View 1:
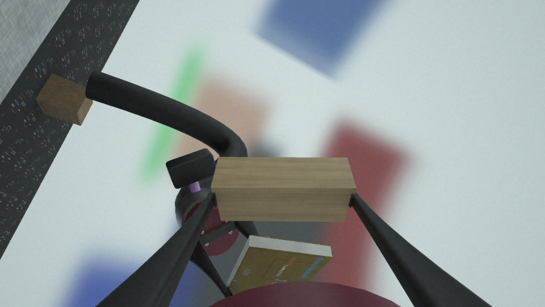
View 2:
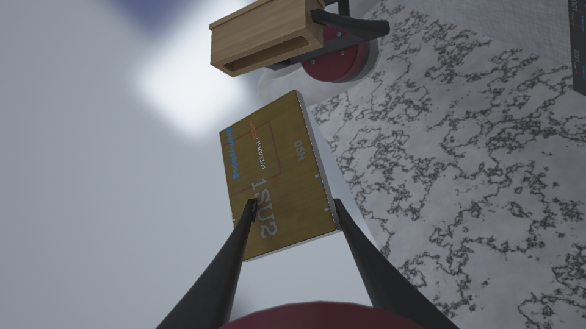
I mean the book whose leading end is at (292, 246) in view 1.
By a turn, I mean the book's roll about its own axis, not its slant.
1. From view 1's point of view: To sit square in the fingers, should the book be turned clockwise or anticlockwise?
Anticlockwise

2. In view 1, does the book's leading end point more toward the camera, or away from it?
Toward

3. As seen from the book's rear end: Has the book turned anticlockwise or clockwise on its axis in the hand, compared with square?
Anticlockwise

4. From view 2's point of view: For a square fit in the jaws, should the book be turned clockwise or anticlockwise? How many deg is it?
32 degrees clockwise
